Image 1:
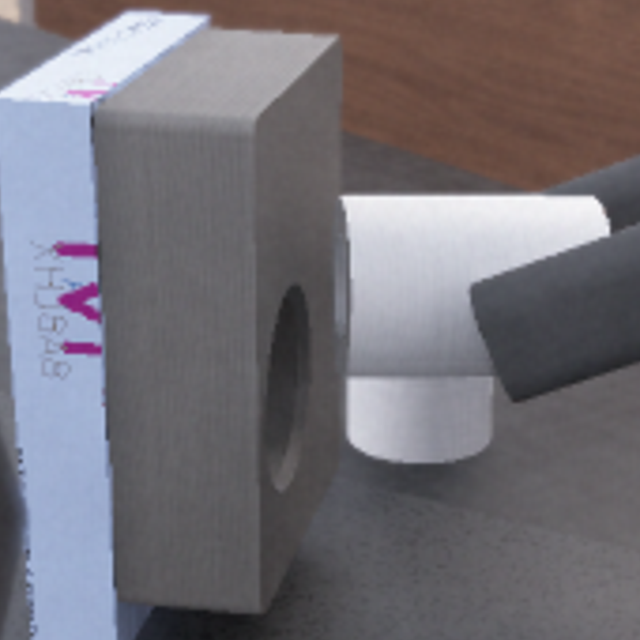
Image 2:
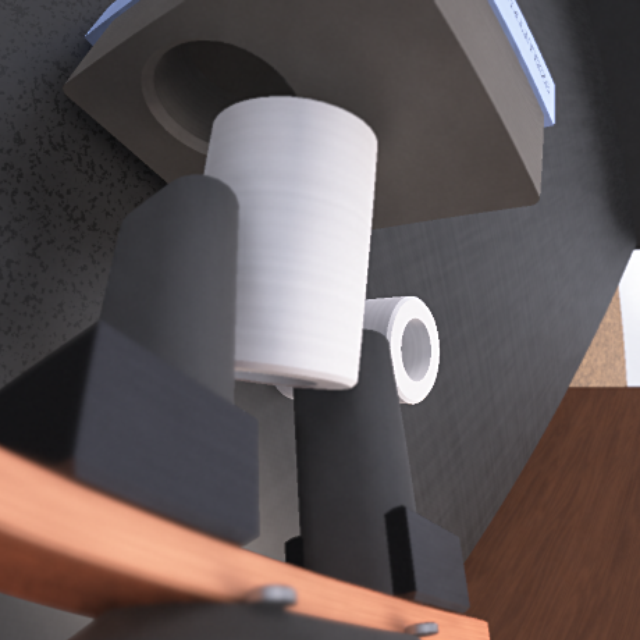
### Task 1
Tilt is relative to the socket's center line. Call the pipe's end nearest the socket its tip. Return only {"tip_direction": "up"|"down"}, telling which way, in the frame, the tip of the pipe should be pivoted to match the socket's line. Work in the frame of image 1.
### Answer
{"tip_direction": "up"}
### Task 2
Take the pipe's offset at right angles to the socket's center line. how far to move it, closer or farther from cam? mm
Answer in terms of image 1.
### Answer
closer, 3.5 mm
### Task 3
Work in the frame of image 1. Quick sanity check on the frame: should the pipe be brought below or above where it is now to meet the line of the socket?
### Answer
Below
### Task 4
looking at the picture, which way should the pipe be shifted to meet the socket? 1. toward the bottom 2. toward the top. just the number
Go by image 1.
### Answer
1
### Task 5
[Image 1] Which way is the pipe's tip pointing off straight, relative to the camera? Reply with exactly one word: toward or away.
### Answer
toward
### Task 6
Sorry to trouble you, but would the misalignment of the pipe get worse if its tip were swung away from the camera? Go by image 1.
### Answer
No
